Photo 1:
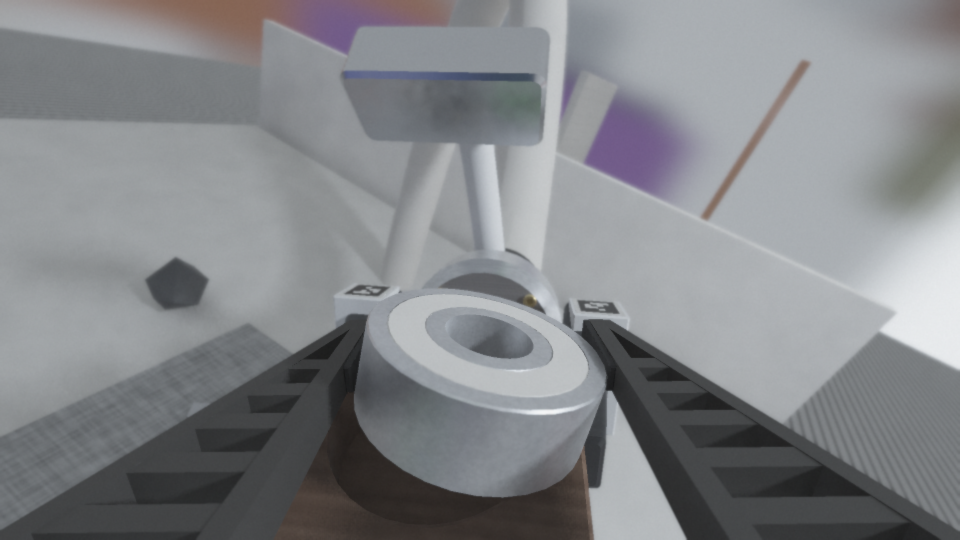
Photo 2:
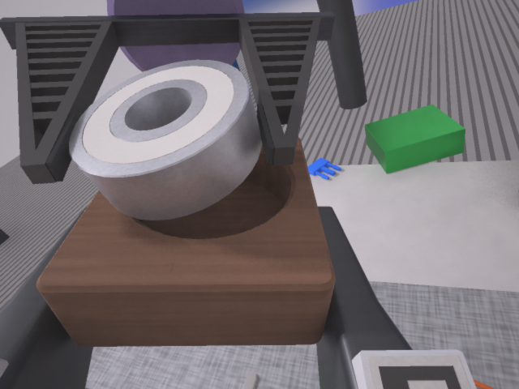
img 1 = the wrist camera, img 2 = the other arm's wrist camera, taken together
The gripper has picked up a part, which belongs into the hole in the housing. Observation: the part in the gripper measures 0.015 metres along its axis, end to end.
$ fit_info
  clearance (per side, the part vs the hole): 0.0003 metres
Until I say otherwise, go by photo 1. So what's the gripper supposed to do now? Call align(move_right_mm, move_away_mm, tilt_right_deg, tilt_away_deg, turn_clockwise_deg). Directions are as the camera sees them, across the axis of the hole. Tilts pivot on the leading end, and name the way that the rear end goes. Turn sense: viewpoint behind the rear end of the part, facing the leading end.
align(-6.7, 4.0, -14, -10, 0)

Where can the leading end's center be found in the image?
(471, 401)

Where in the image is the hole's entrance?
(438, 413)

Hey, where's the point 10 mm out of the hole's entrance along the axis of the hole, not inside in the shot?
(436, 377)

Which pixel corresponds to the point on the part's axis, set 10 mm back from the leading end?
(483, 357)

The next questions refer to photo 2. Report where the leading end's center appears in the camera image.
(182, 153)

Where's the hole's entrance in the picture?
(211, 179)

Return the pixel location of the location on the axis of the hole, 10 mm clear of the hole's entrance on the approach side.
(207, 147)

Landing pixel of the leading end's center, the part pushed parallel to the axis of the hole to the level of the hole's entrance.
(185, 174)

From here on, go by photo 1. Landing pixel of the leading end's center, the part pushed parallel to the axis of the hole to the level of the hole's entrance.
(471, 425)

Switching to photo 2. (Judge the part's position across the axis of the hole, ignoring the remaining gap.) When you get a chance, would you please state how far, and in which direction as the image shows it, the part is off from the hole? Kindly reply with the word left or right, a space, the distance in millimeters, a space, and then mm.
left 6.8 mm

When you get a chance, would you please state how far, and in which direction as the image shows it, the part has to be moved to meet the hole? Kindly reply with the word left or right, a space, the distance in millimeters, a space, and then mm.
right 6.8 mm

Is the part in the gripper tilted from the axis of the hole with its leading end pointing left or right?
Right

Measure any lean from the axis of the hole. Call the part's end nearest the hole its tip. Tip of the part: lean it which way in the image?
Left
